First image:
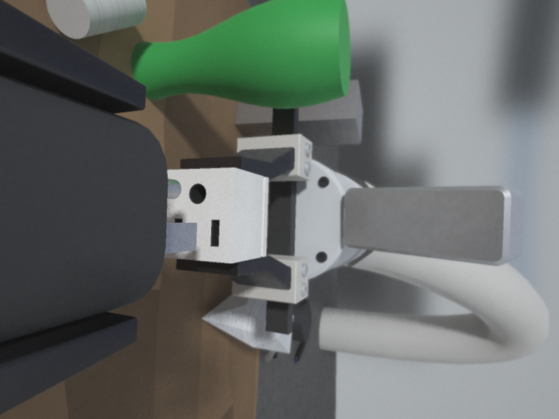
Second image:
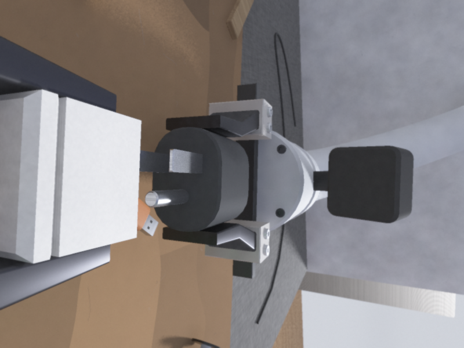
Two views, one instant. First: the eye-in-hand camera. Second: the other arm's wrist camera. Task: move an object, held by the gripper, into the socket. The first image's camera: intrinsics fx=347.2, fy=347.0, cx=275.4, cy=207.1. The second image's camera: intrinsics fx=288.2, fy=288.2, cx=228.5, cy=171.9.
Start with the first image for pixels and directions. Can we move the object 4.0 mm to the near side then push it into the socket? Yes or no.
No. That move goes the wrong way. Shift the object 4.0 mm to the far side. Then push it straight in.
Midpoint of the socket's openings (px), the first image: x=196, y=214
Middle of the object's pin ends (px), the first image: x=173, y=213
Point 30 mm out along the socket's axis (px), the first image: x=110, y=210
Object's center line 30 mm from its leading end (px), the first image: x=52, y=210
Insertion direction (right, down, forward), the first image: [0.39, 0.04, 0.92]
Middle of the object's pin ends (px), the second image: x=151, y=178
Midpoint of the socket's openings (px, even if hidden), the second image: x=98, y=177
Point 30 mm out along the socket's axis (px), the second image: x=169, y=179
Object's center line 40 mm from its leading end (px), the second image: x=212, y=179
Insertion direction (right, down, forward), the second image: [-0.37, -0.04, -0.93]
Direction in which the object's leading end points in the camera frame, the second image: [-0.37, -0.03, -0.93]
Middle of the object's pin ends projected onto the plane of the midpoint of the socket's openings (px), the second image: x=111, y=177
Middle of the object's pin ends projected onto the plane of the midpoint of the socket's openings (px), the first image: x=208, y=215
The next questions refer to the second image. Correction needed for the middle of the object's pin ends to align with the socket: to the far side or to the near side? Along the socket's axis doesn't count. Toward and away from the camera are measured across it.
Far side
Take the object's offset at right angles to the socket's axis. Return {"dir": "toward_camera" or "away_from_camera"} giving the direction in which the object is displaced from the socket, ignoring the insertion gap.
{"dir": "toward_camera"}
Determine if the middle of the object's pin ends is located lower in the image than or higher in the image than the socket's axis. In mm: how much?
Higher, 0.2 mm
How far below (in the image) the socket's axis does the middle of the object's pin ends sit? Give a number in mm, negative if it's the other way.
-0.2
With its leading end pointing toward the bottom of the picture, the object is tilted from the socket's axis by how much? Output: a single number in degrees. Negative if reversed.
1
